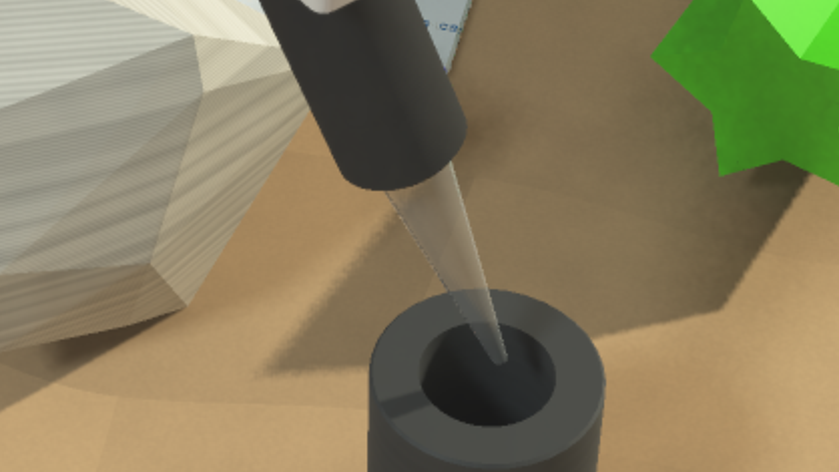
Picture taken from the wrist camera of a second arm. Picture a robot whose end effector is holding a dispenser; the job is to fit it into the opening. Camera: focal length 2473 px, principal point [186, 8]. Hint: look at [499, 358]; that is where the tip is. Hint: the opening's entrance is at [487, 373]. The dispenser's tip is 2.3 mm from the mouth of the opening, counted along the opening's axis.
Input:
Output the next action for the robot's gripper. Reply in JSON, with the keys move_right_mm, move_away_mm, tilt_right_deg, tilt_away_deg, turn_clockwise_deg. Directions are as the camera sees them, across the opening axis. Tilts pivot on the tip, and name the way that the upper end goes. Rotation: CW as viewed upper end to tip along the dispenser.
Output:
{"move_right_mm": -1.4, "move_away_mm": -0.5, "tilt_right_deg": 20, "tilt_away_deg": -2, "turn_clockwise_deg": 0}
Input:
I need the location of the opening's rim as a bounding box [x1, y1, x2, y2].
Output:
[418, 322, 555, 426]
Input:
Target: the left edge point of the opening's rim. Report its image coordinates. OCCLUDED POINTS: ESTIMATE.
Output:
[418, 367]
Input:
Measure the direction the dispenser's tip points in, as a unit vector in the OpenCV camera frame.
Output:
[0.37, 0.75, 0.55]
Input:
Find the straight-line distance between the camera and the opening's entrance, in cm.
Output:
30.3 cm
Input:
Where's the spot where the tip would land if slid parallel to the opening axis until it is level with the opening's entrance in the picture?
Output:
[498, 371]
